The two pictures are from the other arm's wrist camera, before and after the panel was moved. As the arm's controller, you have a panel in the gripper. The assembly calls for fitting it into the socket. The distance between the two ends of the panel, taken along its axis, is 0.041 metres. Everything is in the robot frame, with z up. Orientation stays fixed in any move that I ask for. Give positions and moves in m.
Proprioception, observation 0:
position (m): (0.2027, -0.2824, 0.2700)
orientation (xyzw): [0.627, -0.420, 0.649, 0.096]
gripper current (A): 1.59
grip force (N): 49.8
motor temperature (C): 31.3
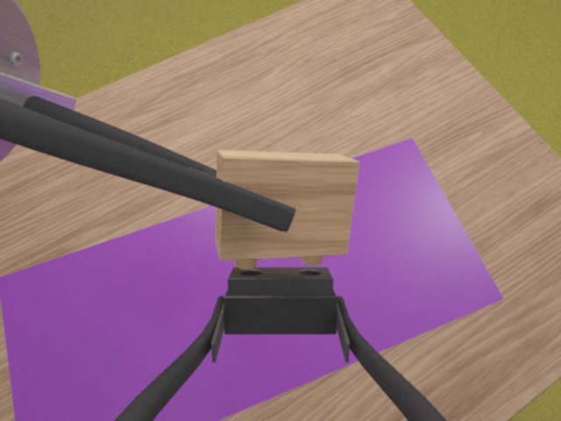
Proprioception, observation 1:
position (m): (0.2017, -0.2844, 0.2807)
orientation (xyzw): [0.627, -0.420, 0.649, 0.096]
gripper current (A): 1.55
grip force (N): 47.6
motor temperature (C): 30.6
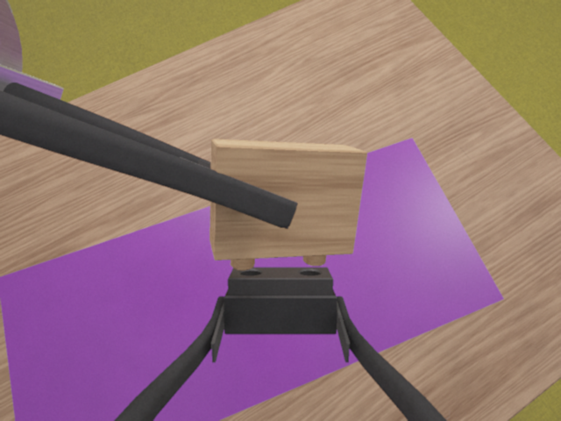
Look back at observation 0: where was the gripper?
(0.2027, -0.2824, 0.2700)
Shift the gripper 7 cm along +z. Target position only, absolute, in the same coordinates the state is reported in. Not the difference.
(0.2017, -0.2844, 0.3507)
